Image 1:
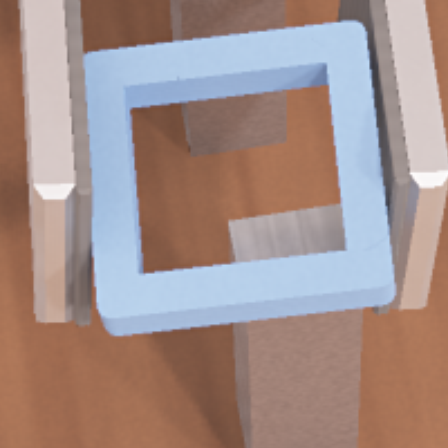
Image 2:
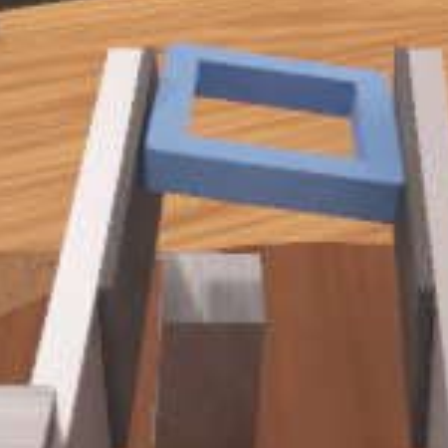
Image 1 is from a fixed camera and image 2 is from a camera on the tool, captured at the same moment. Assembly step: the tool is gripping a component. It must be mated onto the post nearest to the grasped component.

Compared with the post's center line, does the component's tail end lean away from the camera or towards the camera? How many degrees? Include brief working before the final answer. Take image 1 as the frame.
If it were straight, the component would be seen about 31° from end-on
It's seen about 25° from end-on
Its tail end leans 31 - 25 = 6° towards the camera, so its bottom points away from the camera
=> towards, 6°
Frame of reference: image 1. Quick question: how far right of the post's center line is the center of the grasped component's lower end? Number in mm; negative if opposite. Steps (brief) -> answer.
Bottom at [238, 188], post at [295, 261]
Gap along the axis ≈ 19.3 mm
Pushed straight on, it lands at [242, 282]
Its miss has a component of 53.5 px left
Scale that way ≈ 9.45 px/mm
Offset = 53.5 / 9.45 = 5.7 mm
=> -5.7
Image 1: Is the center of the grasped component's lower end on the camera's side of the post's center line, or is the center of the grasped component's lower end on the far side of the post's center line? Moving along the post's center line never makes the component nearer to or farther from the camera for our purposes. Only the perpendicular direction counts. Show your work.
Image 1: bottom at [238, 188], post at [295, 261]
Image 2: bottom at [271, 145], post at [212, 286]
Let g be the gap along the axis, d the offset away from image 1's camera, and s the offset to the right in image 1
s ≈ -5.7 mm
In image 1 it looks 7.4 mm out along the axis: 0.49 g + 0.87 d + 0.02 s = 7.4
In image 2 it looks 16.0 mm out along the axis: 0.77 g - 0.64 d + 0.05 s = 16.0
Solving: g = 19.3 mm, d = -2.2 mm
=> camera's side
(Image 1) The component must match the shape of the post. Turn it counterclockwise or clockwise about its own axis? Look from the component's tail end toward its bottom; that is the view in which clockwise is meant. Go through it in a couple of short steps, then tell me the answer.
Across its bottom, its midline runs from [95, 204] to [381, 171]
Matched to the post, that would run from [96, 216] to [379, 159]
So it's rolled about 5° clockwise
=> counterclockwise
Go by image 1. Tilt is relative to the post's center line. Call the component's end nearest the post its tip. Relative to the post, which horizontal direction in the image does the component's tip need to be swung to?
Left
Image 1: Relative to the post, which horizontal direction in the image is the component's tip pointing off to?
Right
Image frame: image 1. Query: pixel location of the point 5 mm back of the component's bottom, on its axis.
[233, 167]
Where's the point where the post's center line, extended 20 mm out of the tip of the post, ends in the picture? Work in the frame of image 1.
[294, 163]
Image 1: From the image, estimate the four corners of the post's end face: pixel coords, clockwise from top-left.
[228, 221], [341, 203], [363, 302], [247, 321]
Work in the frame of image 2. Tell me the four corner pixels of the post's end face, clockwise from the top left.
[162, 252], [259, 253], [265, 322], [161, 322]
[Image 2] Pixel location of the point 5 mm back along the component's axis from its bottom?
[277, 107]
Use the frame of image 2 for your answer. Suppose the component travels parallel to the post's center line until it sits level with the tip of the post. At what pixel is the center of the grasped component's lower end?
[260, 278]
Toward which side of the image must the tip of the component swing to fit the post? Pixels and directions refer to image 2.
Right
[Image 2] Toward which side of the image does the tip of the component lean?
Left
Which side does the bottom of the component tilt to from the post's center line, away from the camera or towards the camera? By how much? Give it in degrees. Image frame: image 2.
towards, 7°
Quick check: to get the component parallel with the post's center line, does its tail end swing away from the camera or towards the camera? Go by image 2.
towards
